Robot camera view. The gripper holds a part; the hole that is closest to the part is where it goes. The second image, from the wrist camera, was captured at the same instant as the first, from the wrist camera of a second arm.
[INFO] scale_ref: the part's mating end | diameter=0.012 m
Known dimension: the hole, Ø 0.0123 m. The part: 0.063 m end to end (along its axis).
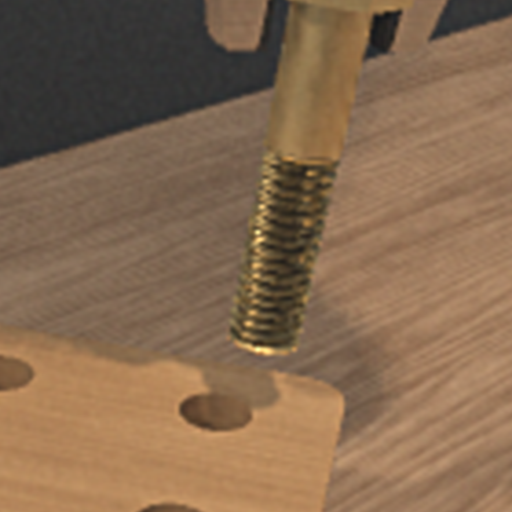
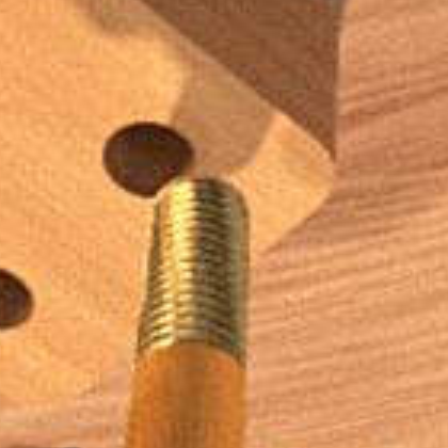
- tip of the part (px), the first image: (262, 340)
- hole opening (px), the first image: (215, 412)
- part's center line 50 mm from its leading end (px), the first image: (331, 10)
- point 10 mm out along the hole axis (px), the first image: (222, 357)
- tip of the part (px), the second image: (201, 211)
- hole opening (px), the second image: (149, 160)
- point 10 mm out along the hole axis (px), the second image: (138, 206)
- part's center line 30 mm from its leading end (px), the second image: (189, 378)
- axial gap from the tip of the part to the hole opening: 11.3 mm
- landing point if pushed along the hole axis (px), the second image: (210, 159)
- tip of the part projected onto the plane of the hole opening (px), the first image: (253, 401)

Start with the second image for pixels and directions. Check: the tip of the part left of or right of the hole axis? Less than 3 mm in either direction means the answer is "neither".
right

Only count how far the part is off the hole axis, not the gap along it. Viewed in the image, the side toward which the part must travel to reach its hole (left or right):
Left

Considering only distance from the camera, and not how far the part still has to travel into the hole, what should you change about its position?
Move it farther from the camera
